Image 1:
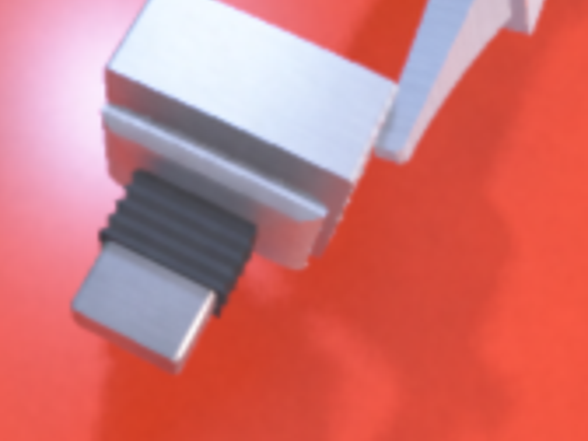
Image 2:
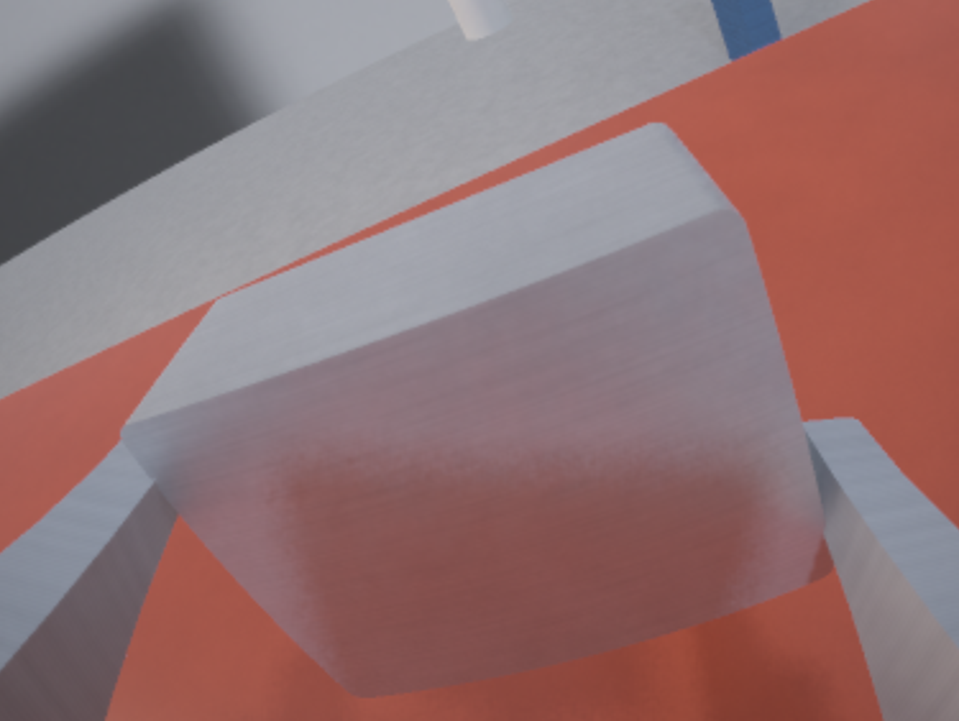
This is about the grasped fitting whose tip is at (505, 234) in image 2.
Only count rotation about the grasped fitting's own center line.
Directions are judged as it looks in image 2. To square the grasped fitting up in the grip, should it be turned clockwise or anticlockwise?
clockwise
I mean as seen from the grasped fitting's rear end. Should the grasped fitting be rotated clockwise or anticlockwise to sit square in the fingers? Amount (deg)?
23° clockwise
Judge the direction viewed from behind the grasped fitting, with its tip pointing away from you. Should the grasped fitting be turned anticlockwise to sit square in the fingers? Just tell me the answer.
no
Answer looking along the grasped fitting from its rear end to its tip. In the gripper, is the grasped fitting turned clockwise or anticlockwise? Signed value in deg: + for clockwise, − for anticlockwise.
-23
